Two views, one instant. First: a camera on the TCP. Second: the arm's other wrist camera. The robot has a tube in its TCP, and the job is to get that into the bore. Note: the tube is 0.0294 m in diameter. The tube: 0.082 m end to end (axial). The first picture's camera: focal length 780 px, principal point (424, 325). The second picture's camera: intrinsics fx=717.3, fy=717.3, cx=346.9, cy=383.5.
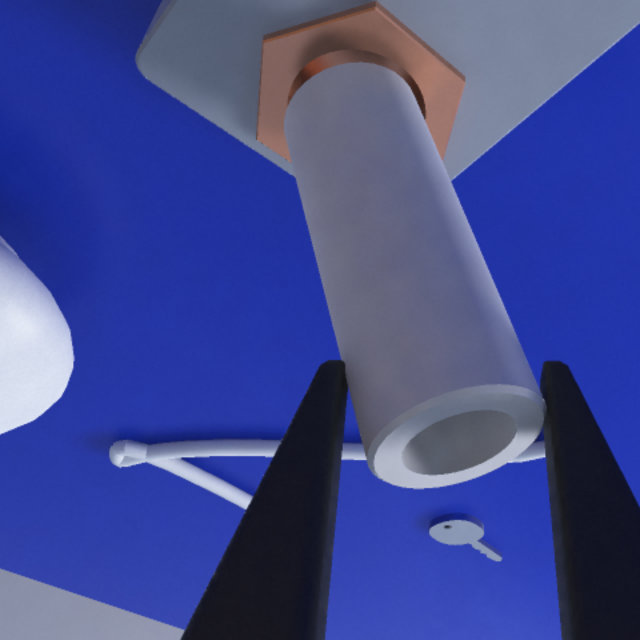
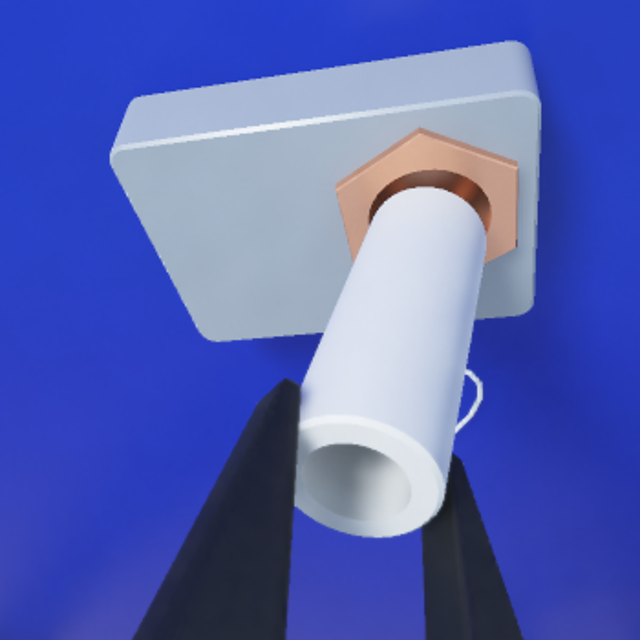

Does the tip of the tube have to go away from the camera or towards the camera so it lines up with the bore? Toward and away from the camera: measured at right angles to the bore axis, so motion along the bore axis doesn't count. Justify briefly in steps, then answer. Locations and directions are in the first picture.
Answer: The first picture: tip at (351, 122), bore at (356, 113)
The second picture: tip at (426, 242), bore at (429, 220)
Let g be the gap along the axis, d the offset away from the first picture's camera, and s the offset to the right in the first picture
s ≈ -0.9 mm
In the first picture it looks 2.1 mm out along the axis: 0.57 g + 0.82 d = 2.1
In the second picture it looks 5.3 mm out along the axis: 0.66 g - 0.44 d - 0.62 s = 5.3
Solving: g = 6.1 mm, d = -1.7 mm
So: away
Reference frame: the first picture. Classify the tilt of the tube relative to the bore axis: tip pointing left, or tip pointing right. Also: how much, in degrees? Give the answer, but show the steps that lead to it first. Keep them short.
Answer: Tip at (351, 122)
50 mm back along its center line: (409, 293)
If it were straight, that would be at (328, 289)
The difference has a component of 80.7 px right
At about 5.65 px/mm, that's 80.7 / 5.65 = 14.3 mm
Its rear end leans asin(14.3 / 50) = 17° that way, so its tip points left
So: left, 17°
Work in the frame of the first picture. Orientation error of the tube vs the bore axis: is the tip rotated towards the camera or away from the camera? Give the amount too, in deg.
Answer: 0°
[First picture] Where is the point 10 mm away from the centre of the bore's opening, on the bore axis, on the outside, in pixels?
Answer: (353, 139)
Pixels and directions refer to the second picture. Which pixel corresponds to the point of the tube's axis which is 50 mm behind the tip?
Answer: (390, 366)
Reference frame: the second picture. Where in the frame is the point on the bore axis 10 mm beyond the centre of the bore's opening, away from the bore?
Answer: (430, 247)
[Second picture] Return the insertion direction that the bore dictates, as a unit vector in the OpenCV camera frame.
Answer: [0.04, -0.81, 0.59]
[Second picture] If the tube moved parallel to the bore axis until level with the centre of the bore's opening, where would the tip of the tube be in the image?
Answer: (426, 225)
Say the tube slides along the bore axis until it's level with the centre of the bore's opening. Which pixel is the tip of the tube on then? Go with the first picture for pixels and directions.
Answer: (353, 106)
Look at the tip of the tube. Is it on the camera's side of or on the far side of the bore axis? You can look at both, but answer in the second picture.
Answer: far side
